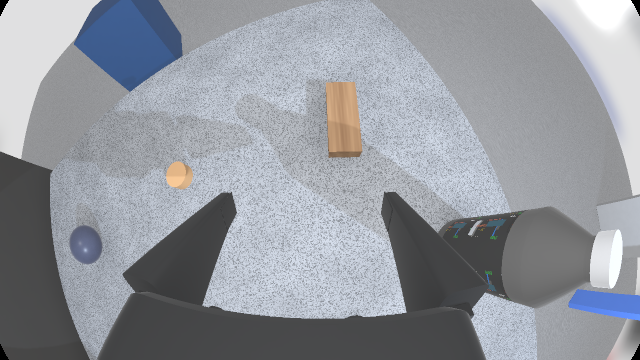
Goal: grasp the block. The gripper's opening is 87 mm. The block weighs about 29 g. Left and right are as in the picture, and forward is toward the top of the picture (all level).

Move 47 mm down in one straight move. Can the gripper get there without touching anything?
Yes
